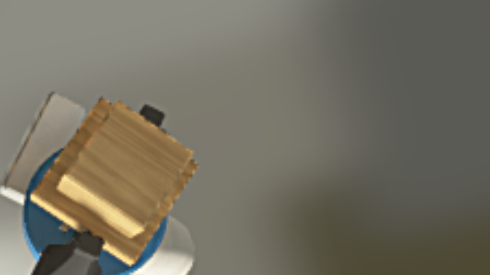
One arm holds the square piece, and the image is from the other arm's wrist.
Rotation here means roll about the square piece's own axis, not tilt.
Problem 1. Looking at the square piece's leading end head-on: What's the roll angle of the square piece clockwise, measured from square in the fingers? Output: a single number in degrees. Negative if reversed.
9
